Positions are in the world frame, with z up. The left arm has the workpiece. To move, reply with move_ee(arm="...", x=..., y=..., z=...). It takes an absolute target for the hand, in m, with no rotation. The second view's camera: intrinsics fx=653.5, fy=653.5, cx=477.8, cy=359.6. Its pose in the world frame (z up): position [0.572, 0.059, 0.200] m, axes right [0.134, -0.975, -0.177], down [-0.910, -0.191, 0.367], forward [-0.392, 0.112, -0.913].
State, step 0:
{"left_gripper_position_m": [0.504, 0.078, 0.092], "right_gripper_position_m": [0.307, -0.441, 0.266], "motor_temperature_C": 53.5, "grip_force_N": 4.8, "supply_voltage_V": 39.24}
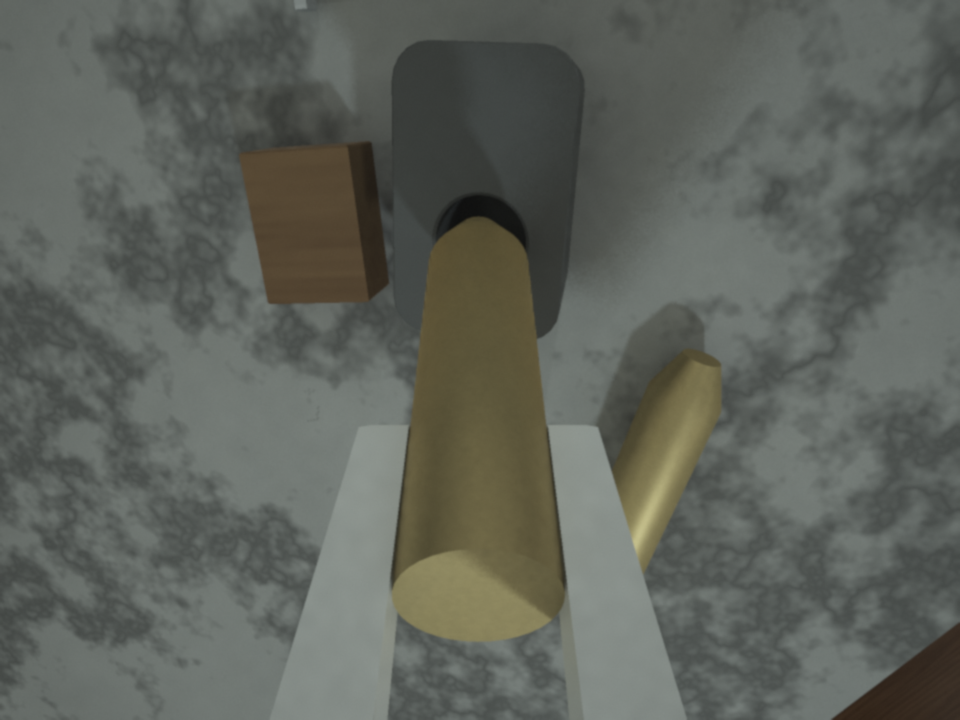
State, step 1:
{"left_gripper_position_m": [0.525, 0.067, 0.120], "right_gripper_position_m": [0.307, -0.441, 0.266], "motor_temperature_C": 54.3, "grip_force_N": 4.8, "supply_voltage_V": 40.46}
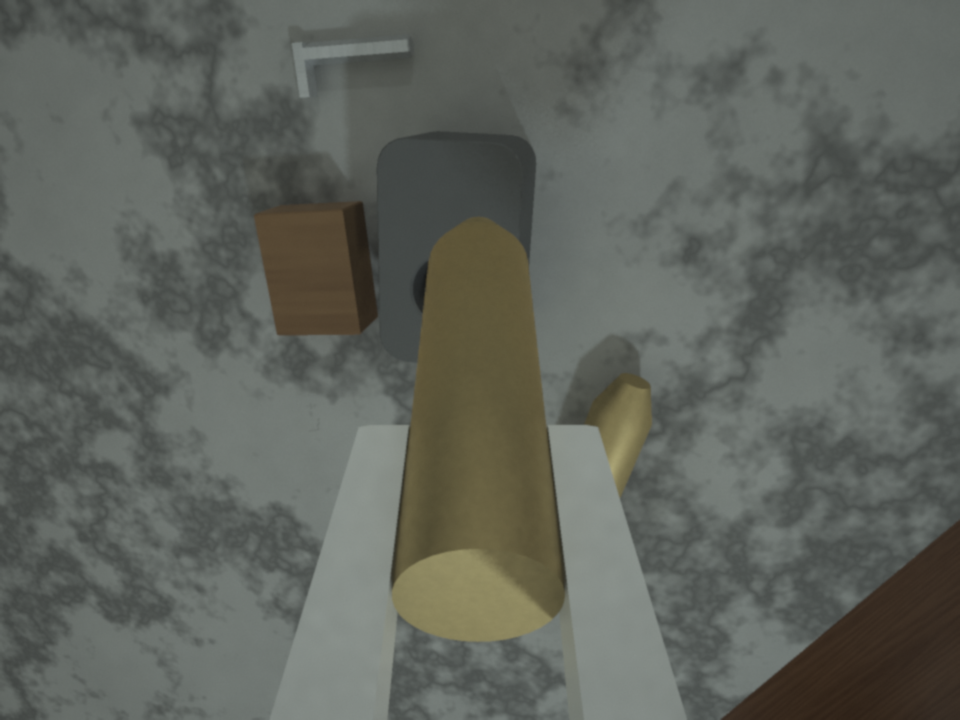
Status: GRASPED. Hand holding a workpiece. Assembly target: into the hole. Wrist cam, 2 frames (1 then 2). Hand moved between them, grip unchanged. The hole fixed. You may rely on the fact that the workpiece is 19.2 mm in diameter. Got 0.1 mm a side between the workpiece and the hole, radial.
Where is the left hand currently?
[0.525, 0.067, 0.120]
